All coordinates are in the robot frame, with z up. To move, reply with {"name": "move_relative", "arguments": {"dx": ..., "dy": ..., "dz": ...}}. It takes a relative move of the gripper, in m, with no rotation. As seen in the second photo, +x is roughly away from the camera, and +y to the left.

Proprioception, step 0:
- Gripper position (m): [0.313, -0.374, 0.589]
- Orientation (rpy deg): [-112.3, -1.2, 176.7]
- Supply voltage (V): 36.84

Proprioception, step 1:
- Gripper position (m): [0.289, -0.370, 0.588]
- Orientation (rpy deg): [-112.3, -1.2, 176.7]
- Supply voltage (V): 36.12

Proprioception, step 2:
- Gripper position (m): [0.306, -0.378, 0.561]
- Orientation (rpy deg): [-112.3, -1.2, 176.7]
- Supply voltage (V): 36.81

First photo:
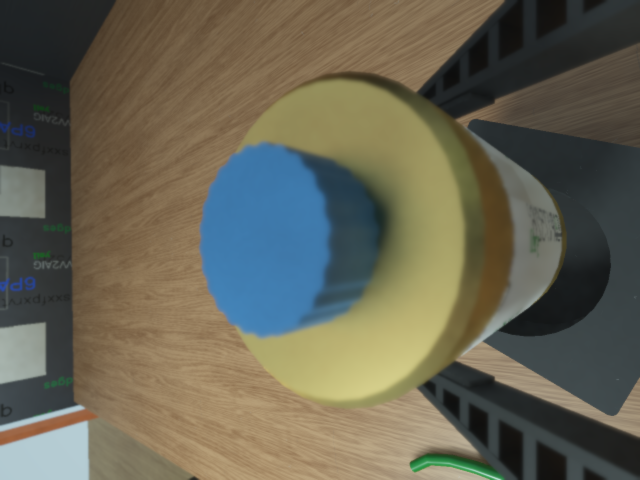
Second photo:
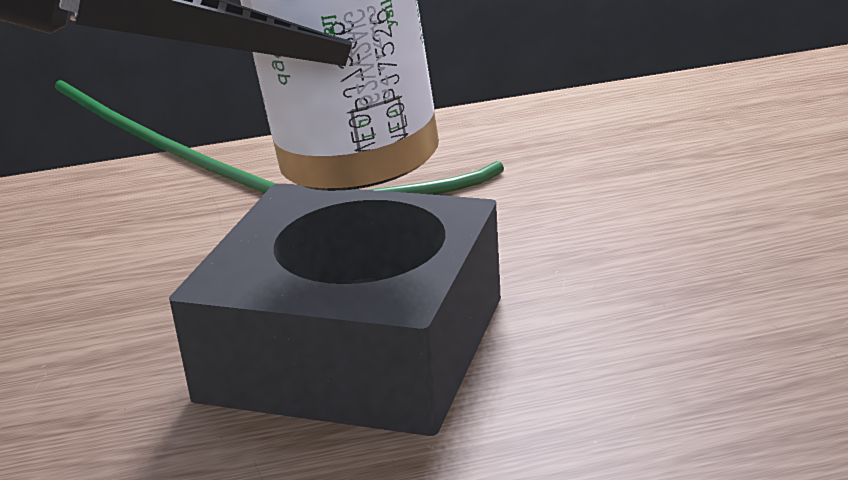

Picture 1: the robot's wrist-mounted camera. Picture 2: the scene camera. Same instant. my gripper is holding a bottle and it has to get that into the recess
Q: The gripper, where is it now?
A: [0.306, -0.378, 0.561]
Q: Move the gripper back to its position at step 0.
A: {"name": "move_relative", "arguments": {"dx": 0.007, "dy": 0.004, "dz": 0.028}}
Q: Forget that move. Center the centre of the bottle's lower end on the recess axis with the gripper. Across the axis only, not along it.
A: {"name": "move_relative", "arguments": {"dx": 0.008, "dy": 0.003, "dz": 0.000}}
